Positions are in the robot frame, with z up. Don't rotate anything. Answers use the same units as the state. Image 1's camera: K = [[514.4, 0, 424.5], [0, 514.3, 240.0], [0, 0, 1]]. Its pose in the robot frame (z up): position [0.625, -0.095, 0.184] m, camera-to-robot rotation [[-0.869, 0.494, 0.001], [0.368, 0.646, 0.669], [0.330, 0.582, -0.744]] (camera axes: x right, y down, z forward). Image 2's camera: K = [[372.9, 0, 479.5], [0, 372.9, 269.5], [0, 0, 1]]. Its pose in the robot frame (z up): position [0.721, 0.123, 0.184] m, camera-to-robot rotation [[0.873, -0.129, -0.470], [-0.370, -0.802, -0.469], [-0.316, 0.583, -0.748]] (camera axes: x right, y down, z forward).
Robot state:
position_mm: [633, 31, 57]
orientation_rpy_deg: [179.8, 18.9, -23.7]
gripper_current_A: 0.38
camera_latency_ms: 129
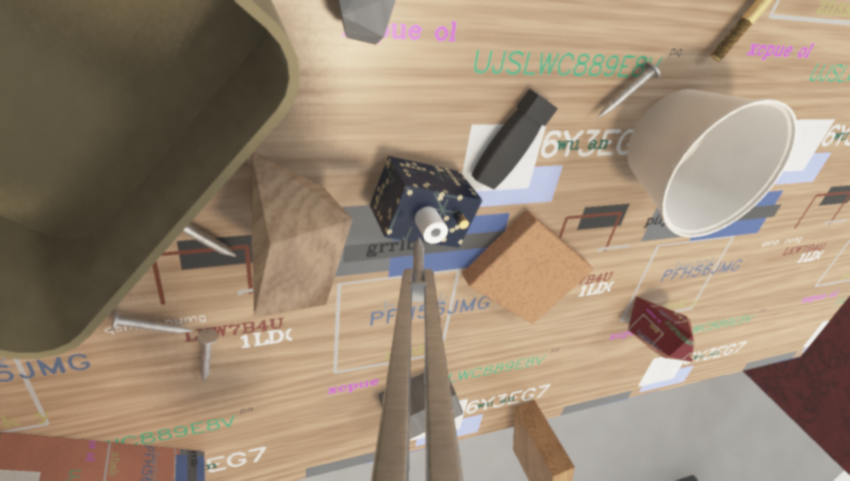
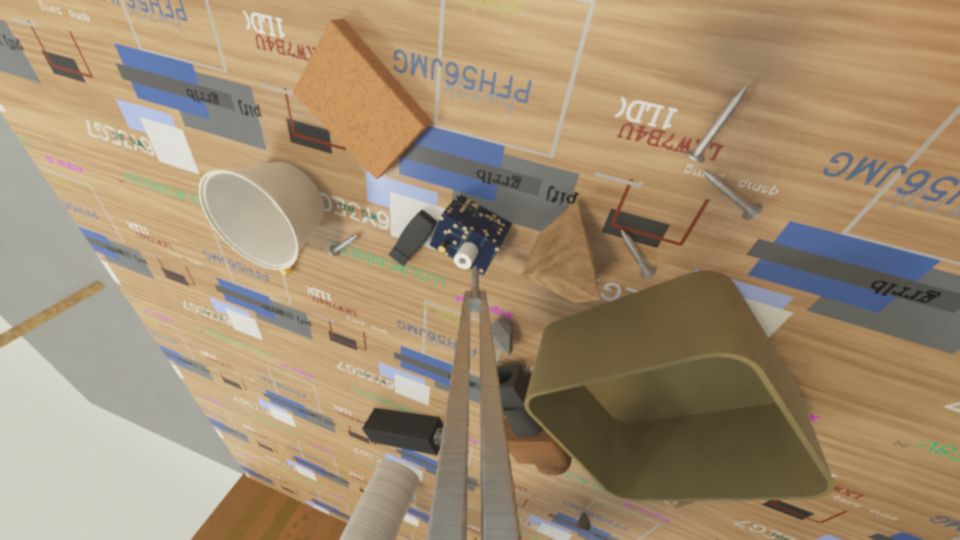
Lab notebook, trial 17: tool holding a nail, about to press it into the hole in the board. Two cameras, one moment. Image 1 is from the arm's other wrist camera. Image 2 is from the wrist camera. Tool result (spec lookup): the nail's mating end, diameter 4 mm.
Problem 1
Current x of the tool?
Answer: 633 mm
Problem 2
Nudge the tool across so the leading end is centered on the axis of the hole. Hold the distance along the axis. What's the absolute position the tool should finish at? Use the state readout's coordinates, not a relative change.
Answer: [627, 34, 57]
